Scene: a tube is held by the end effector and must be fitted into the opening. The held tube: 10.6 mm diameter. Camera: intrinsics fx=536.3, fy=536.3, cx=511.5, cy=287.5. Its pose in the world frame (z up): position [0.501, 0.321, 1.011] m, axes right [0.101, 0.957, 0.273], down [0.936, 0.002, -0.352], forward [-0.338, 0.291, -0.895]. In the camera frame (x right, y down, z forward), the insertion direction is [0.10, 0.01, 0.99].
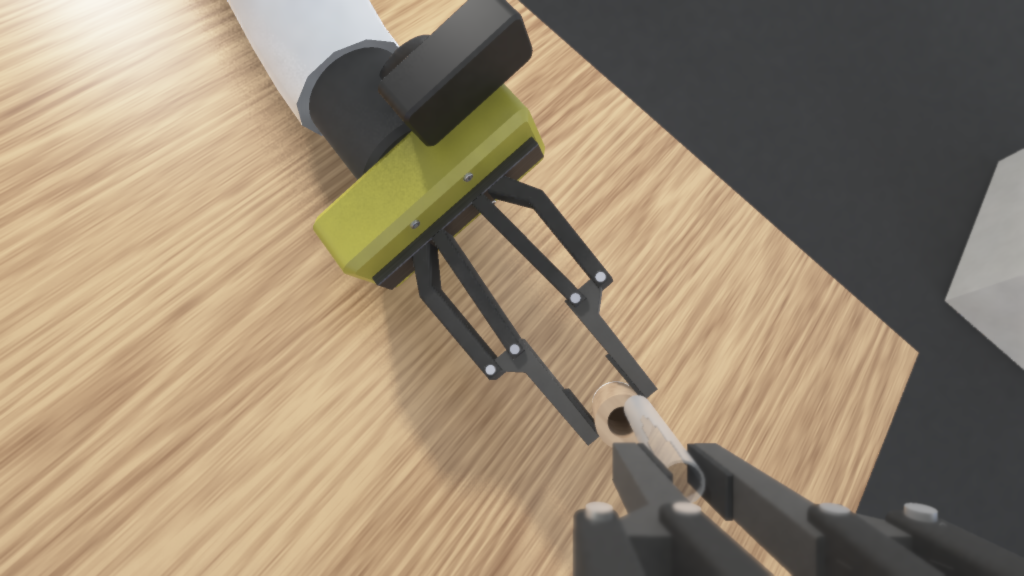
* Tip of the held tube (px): [637, 408]
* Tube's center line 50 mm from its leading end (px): [659, 444]
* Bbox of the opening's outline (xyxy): [607, 406, 639, 438]
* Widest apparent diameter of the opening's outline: 32 px
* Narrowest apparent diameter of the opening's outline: 31 px
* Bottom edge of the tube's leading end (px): [637, 422]
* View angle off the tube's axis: 14°
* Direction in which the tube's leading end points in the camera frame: [0.10, 0.01, 0.99]
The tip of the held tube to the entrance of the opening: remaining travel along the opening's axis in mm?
Unclear from nearly end-on: about 0 to 23 mm. A side view would help.
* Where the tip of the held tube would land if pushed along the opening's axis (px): [634, 402]
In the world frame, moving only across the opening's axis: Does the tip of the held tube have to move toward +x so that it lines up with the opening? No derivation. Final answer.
Yes
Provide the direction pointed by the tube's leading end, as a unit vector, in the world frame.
[-0.31, 0.39, -0.87]
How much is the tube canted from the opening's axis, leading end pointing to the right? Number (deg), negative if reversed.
0
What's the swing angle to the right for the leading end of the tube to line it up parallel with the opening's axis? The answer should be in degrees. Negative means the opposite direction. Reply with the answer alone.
0
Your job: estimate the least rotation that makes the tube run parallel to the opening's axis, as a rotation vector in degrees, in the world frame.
[0, 0, 0]
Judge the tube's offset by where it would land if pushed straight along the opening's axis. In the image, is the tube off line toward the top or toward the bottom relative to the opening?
Toward the top
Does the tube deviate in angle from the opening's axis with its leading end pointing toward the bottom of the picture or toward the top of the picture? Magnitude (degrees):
0°
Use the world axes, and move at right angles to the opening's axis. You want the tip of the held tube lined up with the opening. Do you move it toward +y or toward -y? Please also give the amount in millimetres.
-y, 4.0 mm
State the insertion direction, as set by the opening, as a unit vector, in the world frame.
[-0.31, 0.39, -0.87]
